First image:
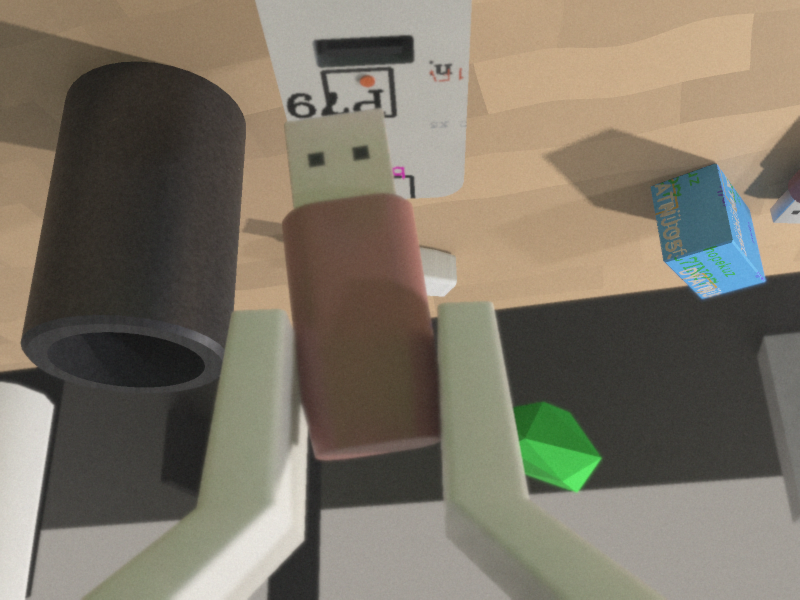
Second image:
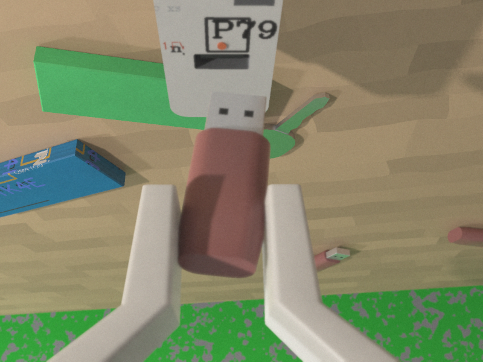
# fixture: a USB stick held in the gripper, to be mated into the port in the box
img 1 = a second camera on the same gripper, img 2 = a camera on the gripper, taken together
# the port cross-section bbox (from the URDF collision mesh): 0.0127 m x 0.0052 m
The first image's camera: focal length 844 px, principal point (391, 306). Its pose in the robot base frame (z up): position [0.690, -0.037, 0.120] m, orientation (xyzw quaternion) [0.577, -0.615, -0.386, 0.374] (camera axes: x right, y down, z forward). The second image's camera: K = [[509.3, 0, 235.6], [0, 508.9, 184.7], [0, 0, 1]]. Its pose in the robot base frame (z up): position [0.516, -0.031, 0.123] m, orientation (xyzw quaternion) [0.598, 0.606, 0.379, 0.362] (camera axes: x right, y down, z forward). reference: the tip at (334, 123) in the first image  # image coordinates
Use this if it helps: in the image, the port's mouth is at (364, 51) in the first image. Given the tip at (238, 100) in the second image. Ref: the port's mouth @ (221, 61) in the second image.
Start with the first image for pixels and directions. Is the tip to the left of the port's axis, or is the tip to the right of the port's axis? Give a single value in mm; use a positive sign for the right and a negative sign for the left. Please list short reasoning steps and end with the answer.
Tip at (334, 123), port at (364, 51)
Gap along the axis ≈ 10.9 mm
Pushed straight in, it lands at (335, 53)
Its miss has a component of 28.2 px to the left
Scale that way ≈ 7.88 px/mm
Offset = 28.2 / 7.88 = 3.6 mm
Answer: -3.6
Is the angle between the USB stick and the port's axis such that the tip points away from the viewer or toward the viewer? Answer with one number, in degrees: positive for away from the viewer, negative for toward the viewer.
-7
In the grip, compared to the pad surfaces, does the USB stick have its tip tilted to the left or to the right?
Left
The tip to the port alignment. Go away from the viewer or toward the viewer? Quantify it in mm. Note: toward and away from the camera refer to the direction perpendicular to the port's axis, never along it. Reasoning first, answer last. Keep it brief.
The first image: tip at (334, 123), port at (364, 51)
The second image: tip at (238, 100), port at (221, 61)
Let g be the gap along the axis, d the offset away from the first image's camera, and s the offset to the right in the first image
s ≈ -3.6 mm
In the first image it looks 8.4 mm out along the axis: 0.75 g + 0.67 d + 0.01 s = 8.4
In the second image it looks 8.2 mm out along the axis: 0.76 g - 0.64 d - 0.07 s = 8.2
Solving: g = 10.8 mm, d = 0.5 mm
Answer: Toward, 0.5 mm
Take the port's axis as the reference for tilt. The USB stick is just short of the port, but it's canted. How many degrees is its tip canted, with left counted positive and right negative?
+7°
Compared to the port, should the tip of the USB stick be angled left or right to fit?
Right.
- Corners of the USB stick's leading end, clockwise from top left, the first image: (283, 121), (382, 106), (384, 125), (289, 139)
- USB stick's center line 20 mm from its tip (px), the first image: (355, 276)
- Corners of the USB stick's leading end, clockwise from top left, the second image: (211, 90), (266, 95), (265, 110), (211, 105)
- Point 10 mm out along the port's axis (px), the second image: (221, 97)
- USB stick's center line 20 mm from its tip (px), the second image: (228, 174)
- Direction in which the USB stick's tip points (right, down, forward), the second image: [0.10, -0.82, 0.57]
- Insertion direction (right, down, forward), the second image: [-0.01, -0.89, 0.45]
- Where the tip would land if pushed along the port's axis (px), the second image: (237, 61)
